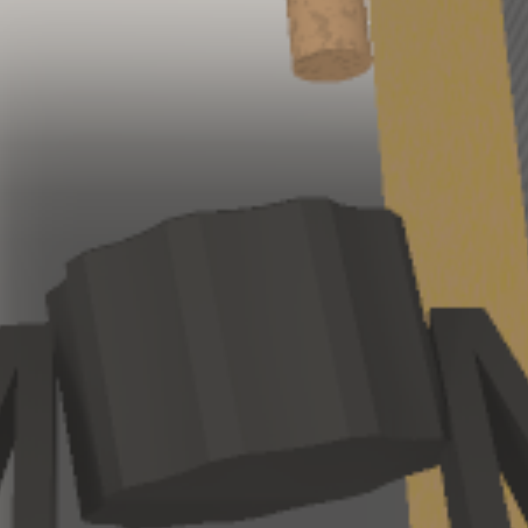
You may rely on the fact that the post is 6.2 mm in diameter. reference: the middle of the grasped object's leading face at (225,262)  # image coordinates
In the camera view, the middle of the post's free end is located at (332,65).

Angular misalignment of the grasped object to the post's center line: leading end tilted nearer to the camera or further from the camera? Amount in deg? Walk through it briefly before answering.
If it were straight, the grasped object would be seen about 70° from end-on
It's seen about 74° from end-on
Its tail end leans 74 - 70 = 4° further from the camera, so its leading end points nearer to the camera
Final answer: Nearer, 4°
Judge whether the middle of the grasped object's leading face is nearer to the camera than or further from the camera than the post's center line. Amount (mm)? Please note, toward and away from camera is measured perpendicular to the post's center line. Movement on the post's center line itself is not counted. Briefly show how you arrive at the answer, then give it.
Leading end at (225,262), post at (332,65)
Gap along the axis ≈ 9.2 mm
Pushed straight on, it lands at (217,160)
Its miss has a component of 83.9 px further from the camera
Scale that way ≈ 4.93 px/mm
Offset = 83.9 / 4.93 = 17.0 mm
Final answer: Further, 17.0 mm
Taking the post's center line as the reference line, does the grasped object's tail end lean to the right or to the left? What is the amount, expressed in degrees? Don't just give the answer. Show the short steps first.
Leading end at (225,262)
10 mm back along its center line: (247,376)
If it were straight, that would be at (234,376)
The difference has a component of 13.3 px to the right
At about 12.16 px/mm, that's 13.3 / 12.16 = 1.1 mm
Its tail end leans asin(1.1 / 10) = 6° that way, so its leading end points to the left
Final answer: Right, 6°
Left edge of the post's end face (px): (292,69)
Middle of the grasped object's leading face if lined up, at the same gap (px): (343,176)
